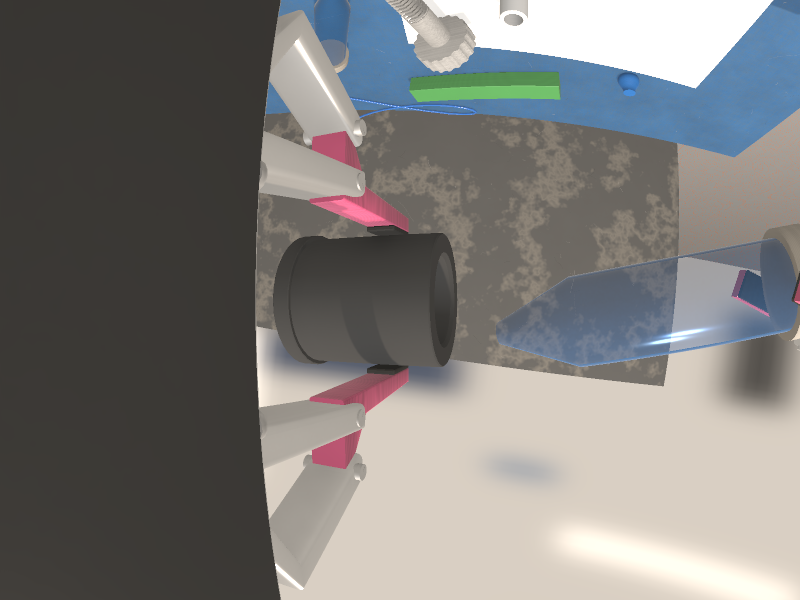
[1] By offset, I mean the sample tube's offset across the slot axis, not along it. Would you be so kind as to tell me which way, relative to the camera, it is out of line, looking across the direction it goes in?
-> Toward the camera
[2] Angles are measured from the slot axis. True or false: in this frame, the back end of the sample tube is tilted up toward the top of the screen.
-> True
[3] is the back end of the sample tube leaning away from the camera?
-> no
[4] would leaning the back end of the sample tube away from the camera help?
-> yes
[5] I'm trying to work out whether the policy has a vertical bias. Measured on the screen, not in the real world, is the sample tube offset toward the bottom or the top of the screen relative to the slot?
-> Bottom
